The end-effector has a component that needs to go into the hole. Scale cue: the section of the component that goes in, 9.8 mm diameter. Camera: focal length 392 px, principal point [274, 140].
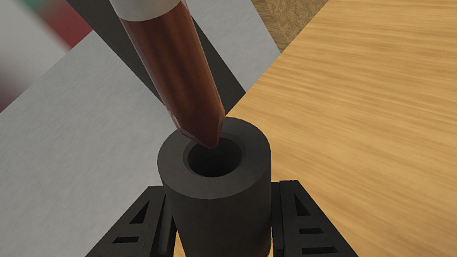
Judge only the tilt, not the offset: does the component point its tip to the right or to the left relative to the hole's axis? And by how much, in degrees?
9.3° right

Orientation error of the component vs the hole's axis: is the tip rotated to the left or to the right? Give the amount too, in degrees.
9.3° right

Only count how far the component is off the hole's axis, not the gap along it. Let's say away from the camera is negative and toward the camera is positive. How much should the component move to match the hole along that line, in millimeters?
+1.9 mm

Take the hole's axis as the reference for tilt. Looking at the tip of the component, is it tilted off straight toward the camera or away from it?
Away

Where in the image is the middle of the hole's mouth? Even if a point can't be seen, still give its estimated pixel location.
[214, 153]

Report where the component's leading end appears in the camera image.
[212, 144]

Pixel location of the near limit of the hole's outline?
[217, 173]

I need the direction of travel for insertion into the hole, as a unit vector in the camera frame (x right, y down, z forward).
[0.00, 0.71, 0.71]

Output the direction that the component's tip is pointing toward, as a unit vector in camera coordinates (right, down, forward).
[0.14, 0.61, 0.78]

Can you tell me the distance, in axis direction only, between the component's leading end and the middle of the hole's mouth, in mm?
0.8

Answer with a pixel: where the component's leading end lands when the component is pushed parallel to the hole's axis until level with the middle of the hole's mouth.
[212, 147]

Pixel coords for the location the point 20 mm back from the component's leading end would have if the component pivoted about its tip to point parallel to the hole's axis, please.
[199, 64]

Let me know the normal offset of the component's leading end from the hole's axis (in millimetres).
1.9
